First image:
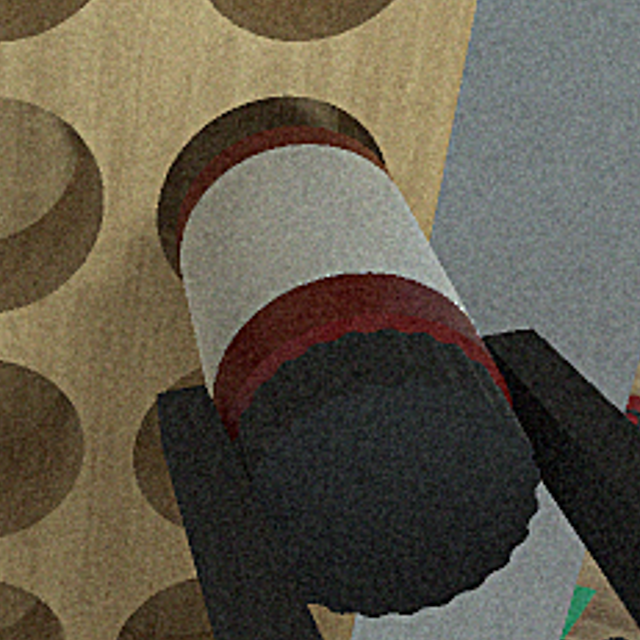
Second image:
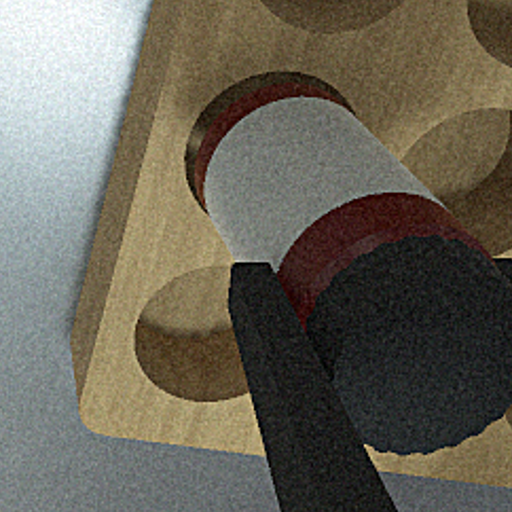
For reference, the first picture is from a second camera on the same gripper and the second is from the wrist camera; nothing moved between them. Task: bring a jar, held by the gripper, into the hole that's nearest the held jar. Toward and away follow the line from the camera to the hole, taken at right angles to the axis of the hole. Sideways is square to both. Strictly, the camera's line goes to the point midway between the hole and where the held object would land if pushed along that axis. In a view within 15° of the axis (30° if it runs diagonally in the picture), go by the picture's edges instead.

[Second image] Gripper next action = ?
Swing the jar's back end 5 degrees left and 3 degrees toward the camera, pivoting on its leading end. Move the jar 0.001 m away from the camera. Then push it straight in.
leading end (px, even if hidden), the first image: [285, 224]
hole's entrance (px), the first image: [272, 207]
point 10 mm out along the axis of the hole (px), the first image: [289, 233]
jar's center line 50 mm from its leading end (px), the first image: [347, 388]
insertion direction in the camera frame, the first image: [-0.05, -0.49, 0.87]
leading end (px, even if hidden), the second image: [273, 158]
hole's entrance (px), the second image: [272, 155]
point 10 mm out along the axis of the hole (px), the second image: [283, 175]
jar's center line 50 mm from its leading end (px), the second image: [368, 282]
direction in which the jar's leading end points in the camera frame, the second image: [-0.15, -0.49, 0.86]
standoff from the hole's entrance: 0.004 m
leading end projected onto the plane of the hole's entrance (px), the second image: [269, 150]
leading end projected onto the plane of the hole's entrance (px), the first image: [278, 213]

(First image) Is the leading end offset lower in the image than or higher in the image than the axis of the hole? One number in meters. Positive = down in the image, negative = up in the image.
0.001
